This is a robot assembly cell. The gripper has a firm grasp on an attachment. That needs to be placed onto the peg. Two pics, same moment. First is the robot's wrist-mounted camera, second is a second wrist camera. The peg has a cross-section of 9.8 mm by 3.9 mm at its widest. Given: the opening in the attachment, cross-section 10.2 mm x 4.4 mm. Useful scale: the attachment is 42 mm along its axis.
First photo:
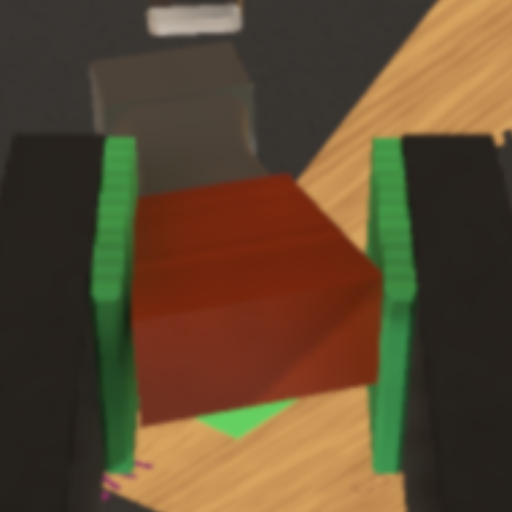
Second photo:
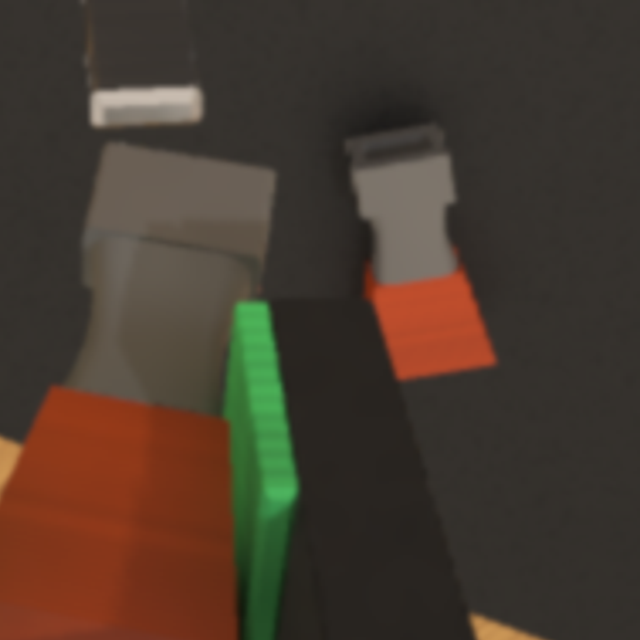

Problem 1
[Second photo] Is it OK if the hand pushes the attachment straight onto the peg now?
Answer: Not yet. Tilt the attachment's tail end 15.4° right and 13.5° closer to the camera, pivoting on its leading end. Turn it 3.5° counterclockwise, as seen from its tail end. Move the attachment 0.003 m left and 0.001 m closer to the camera. Then slide it straight on.
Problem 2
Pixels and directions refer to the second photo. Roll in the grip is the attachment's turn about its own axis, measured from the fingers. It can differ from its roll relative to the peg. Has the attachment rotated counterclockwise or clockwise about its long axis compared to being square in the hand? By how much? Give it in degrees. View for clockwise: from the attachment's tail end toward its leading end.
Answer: 1.9° counterclockwise
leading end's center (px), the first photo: x=163, y=87
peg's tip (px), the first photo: x=194, y=26
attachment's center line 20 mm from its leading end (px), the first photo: x=204, y=195
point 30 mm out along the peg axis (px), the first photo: x=186, y=253
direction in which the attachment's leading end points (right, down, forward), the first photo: [-0.23, -0.41, 0.88]
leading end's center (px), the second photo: x=187, y=184
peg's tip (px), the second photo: x=146, y=113
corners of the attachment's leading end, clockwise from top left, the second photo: x=104, y=139, x=276, y=167, x=269, y=229, x=103, y=200
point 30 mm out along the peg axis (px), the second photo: x=175, y=344
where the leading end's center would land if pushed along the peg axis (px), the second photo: x=178, y=118
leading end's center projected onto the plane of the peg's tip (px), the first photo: x=167, y=22
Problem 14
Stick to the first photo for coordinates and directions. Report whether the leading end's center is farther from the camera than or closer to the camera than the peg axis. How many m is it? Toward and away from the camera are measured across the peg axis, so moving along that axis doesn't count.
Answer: 0.000 m
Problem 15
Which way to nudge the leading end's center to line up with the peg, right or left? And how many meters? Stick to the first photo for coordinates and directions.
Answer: 0.003 m right
